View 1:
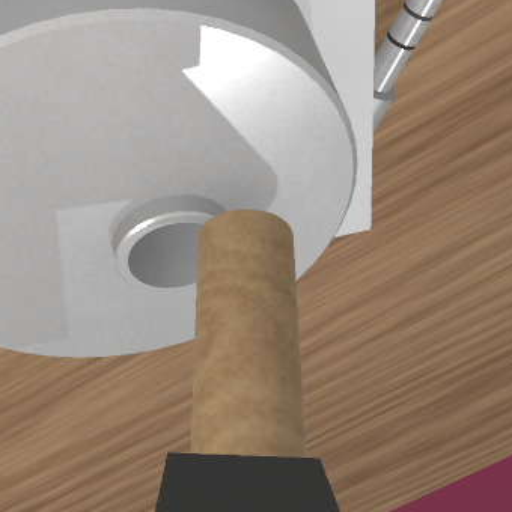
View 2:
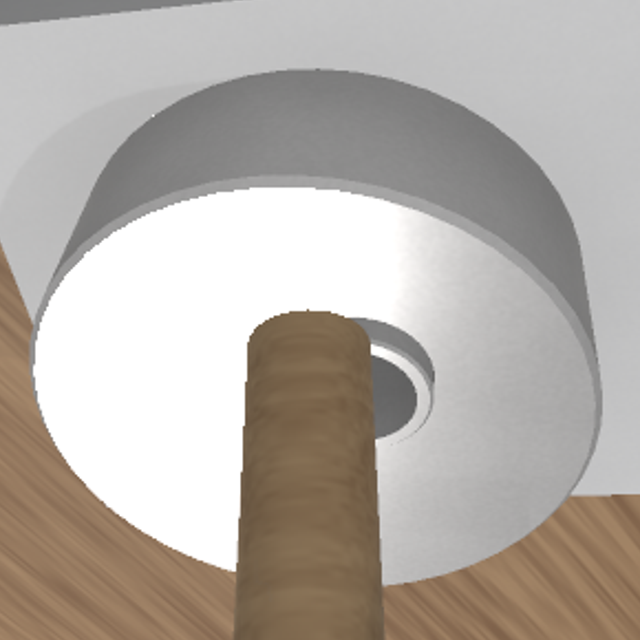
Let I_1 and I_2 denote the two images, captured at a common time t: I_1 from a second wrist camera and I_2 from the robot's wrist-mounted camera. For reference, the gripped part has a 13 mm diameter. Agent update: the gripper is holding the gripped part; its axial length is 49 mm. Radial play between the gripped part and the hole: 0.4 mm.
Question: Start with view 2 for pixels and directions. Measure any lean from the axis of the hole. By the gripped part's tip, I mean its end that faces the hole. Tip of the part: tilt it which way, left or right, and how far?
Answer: 7° to the right
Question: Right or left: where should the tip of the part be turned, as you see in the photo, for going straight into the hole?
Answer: right
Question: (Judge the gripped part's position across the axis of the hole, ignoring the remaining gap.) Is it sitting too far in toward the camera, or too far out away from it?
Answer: Too far in toward the camera
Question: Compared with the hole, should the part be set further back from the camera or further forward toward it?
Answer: Further back
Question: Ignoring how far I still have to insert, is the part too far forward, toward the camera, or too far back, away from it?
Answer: It's too far forward.
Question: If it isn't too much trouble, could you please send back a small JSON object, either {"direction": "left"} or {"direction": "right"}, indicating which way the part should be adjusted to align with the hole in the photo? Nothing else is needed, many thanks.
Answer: {"direction": "right"}
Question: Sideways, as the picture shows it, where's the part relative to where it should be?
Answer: Too far left
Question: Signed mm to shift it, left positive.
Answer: -5.5 mm
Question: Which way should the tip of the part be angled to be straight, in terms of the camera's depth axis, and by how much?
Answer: Away from the camera, 10°
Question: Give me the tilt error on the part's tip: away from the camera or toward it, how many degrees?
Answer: Toward the camera, 10°
